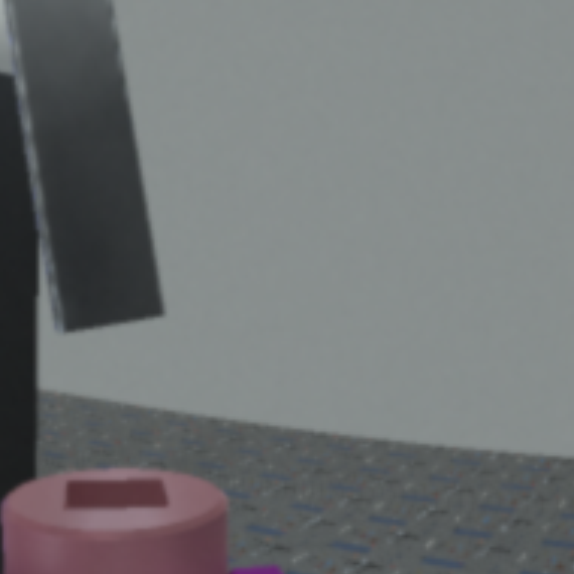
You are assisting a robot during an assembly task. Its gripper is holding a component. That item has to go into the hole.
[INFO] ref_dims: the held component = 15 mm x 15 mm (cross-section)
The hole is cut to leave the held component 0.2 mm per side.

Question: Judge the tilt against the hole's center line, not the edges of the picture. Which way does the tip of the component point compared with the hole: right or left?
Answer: Right
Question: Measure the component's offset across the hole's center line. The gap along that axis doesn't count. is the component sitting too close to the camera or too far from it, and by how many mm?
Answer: too close to the camera, 5.4 mm
